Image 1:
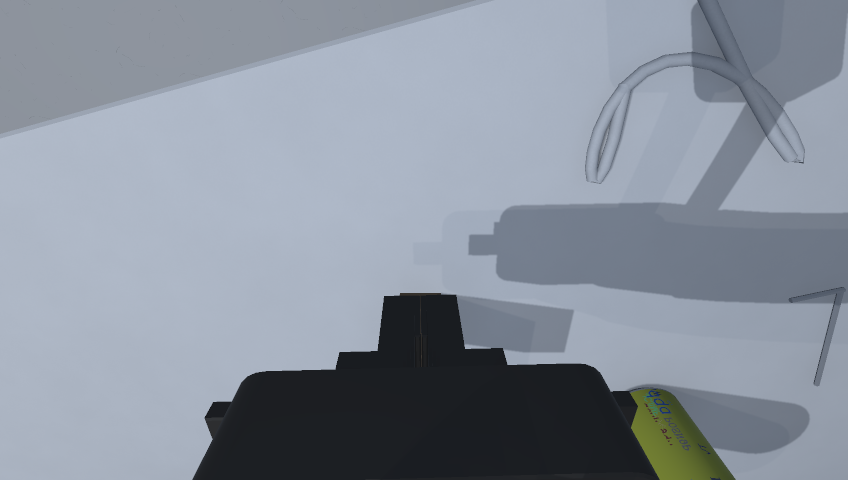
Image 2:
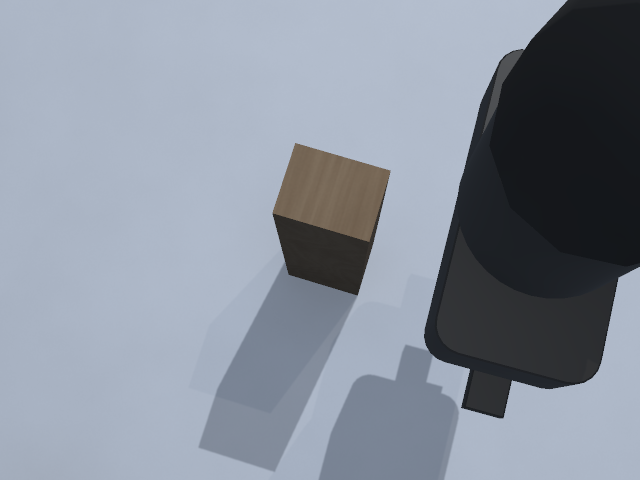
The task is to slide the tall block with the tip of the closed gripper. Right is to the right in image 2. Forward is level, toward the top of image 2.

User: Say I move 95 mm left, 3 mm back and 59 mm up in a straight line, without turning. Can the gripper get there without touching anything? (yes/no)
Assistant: no
